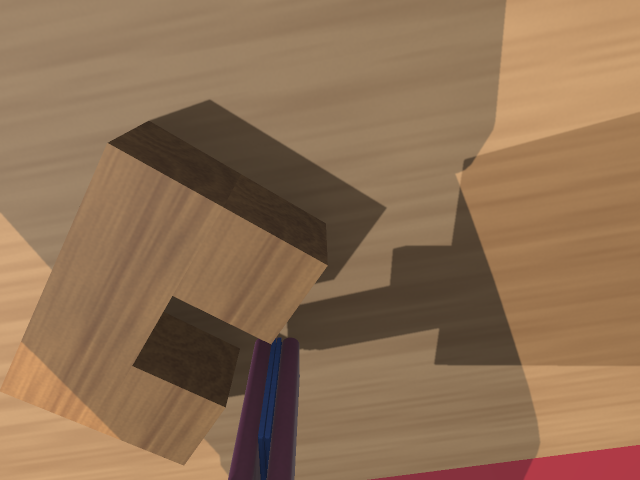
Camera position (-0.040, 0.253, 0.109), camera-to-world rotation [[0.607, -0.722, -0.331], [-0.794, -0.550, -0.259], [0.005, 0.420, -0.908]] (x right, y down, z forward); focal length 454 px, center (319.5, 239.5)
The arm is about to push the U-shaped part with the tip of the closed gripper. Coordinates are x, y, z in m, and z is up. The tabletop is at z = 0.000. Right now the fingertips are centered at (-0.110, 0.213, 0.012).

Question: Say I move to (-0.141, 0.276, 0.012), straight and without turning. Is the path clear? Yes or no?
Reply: No

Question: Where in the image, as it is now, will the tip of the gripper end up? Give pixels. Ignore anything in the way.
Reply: (7, 316)
